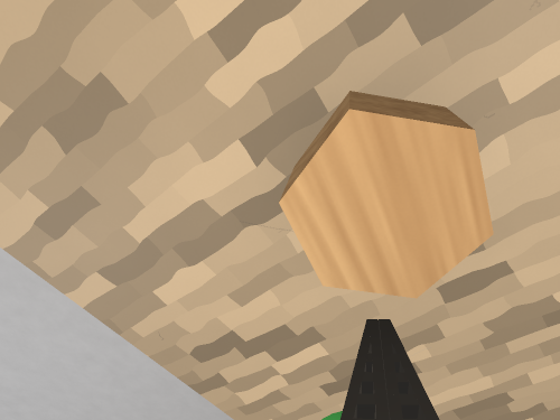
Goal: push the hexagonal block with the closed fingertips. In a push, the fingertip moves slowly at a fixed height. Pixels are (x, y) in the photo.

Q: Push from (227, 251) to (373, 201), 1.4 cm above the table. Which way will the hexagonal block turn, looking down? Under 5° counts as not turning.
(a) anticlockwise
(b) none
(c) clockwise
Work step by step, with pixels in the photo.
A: In the photo, it goes mostly right.
The center of mass is at (383, 196).
The push's line passes through the center of mass.
Pushing right, through the center of mass, slides it with almost no turn.
Answer: b
